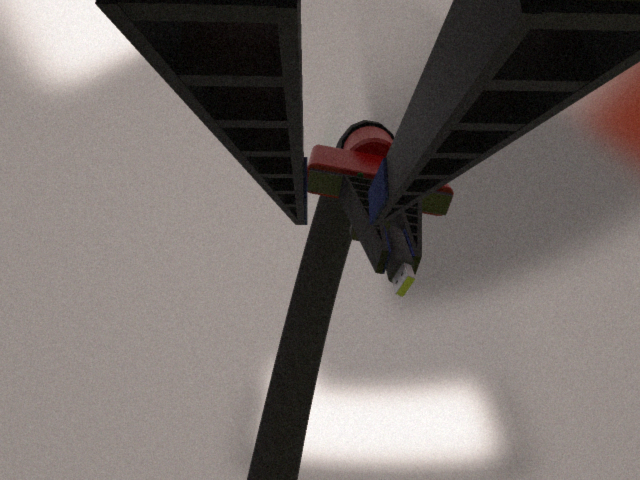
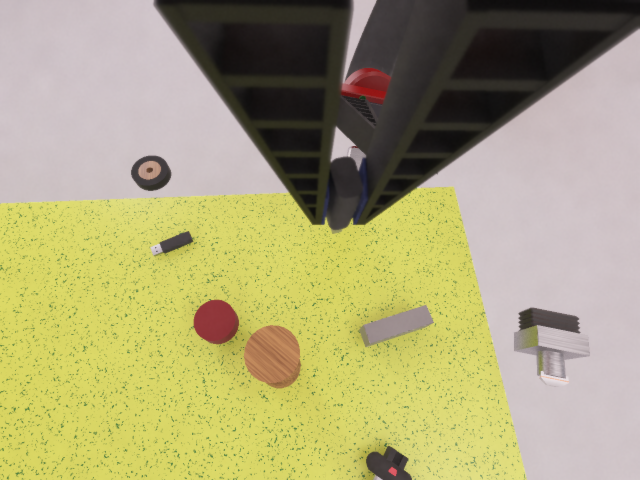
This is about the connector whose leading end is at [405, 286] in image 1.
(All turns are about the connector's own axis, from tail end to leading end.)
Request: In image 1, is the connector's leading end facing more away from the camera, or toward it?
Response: toward
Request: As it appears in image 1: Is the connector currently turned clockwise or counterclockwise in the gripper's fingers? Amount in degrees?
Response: clockwise, 14°
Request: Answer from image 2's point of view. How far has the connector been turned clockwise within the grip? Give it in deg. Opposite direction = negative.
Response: -14
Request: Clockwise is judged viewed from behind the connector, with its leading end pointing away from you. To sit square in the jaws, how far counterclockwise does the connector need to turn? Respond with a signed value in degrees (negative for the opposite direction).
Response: -14
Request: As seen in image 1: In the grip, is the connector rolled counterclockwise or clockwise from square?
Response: clockwise
